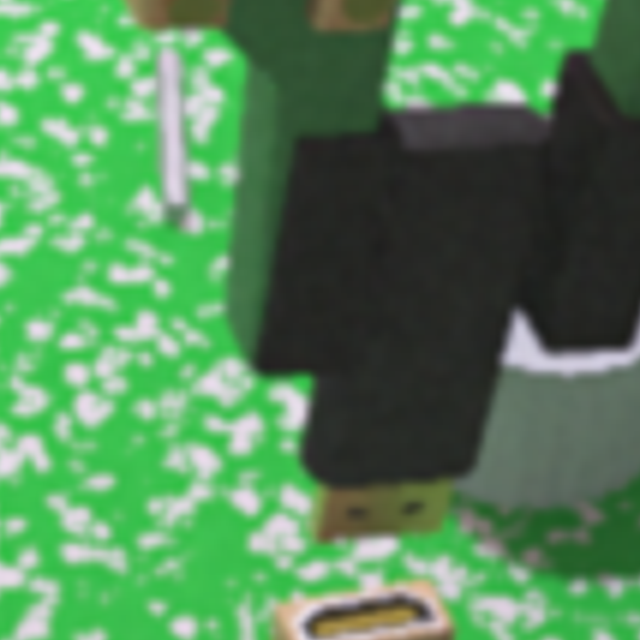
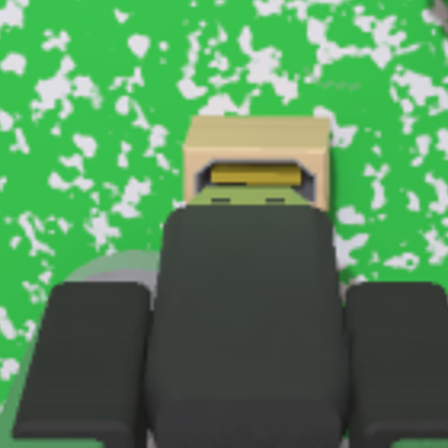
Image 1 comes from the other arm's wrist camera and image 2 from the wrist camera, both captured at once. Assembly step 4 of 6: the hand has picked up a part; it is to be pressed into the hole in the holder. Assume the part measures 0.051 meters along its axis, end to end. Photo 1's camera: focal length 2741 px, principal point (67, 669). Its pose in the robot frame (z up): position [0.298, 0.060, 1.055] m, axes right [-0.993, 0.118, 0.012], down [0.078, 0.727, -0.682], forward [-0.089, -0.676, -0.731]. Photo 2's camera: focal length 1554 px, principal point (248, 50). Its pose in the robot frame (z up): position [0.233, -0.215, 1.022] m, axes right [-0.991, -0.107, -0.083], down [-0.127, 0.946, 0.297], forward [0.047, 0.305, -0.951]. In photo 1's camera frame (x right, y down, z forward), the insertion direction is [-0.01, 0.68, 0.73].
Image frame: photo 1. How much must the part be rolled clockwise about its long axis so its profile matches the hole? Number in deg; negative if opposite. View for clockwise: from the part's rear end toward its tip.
-1.0

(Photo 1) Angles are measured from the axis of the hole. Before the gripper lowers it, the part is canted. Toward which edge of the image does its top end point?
Right

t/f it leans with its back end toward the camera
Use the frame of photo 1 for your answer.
false

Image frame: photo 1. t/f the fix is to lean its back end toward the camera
true

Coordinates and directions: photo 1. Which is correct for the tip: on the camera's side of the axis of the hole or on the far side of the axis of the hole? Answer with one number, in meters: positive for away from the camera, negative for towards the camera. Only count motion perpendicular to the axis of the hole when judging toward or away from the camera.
0.0017

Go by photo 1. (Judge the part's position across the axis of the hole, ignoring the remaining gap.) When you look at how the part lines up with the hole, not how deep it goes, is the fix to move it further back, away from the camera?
No
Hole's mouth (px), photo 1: (365, 616)
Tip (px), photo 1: (371, 525)
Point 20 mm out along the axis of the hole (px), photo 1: (383, 480)
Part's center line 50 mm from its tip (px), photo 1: (464, 129)
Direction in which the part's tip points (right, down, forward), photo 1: [-0.09, 0.70, 0.71]
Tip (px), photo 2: (248, 204)
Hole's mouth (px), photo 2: (255, 180)
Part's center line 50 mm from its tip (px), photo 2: (248, 430)
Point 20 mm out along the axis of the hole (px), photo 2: (241, 247)
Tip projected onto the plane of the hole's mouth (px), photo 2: (256, 167)
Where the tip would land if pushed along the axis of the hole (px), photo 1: (361, 604)

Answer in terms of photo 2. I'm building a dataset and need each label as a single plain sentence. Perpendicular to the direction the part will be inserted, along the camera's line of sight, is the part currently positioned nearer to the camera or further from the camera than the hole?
It is positioned nearer to the camera.

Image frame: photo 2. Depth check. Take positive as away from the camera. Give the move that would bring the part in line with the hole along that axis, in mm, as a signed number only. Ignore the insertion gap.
+1.8

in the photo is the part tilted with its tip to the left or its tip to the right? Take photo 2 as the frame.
left

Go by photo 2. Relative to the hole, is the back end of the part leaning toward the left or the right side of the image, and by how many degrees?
Toward the right side, 4.6 degrees
